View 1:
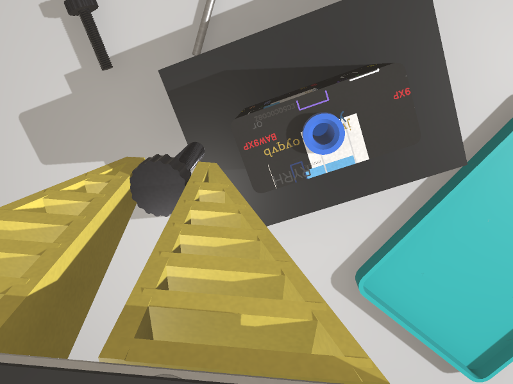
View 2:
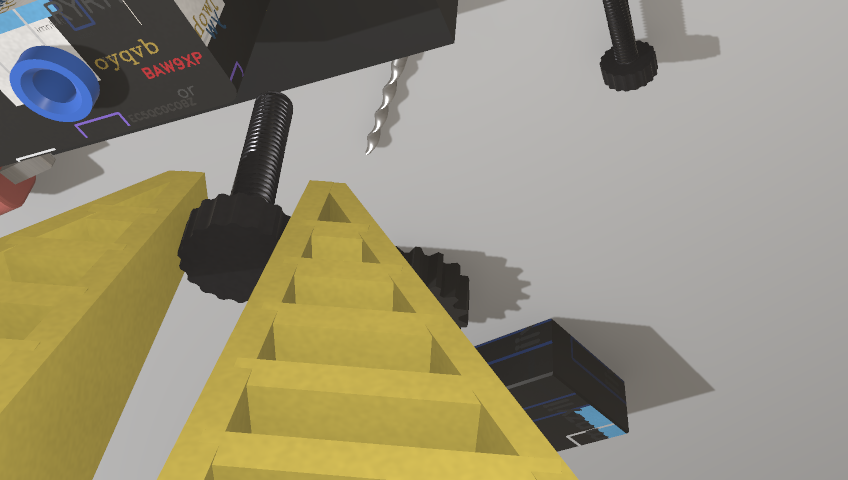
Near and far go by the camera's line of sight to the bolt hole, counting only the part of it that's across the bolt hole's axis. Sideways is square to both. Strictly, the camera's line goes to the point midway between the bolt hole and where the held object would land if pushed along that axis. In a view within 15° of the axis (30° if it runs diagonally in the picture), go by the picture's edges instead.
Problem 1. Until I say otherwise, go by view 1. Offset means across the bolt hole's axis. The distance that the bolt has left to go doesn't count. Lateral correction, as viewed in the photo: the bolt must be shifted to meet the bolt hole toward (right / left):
Right
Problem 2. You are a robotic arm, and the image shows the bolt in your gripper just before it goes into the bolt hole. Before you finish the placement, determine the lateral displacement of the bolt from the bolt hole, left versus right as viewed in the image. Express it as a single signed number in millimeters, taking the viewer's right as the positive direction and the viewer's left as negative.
-40 mm
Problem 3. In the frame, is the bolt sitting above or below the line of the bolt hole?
Below
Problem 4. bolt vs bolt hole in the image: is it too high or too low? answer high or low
low
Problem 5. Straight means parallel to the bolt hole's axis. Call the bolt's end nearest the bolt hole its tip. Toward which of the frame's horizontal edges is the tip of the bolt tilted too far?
Toward the top edge
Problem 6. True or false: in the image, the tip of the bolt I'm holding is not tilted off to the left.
True
